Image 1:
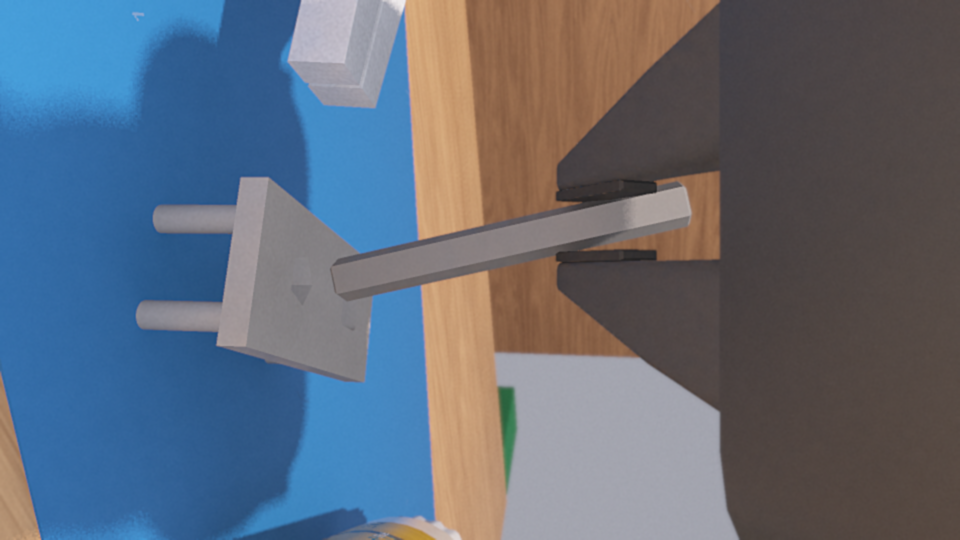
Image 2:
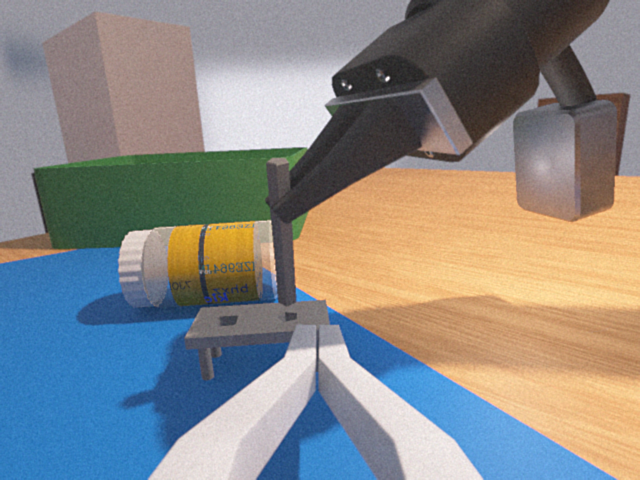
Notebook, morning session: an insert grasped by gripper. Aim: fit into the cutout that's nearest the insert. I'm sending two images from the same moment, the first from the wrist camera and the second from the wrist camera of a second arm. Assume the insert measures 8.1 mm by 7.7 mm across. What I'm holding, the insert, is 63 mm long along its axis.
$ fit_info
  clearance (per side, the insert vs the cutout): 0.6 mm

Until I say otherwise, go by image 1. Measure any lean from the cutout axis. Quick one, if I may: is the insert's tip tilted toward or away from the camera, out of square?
Toward

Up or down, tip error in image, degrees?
Down 13°

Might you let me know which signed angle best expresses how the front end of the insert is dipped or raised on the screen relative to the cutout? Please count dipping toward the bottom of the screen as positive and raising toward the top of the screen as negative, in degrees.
+13°

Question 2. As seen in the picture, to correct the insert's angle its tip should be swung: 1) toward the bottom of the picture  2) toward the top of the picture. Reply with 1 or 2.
2

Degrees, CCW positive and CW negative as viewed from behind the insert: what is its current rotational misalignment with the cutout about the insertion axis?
14°

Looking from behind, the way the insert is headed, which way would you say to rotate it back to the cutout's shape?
Clockwise.
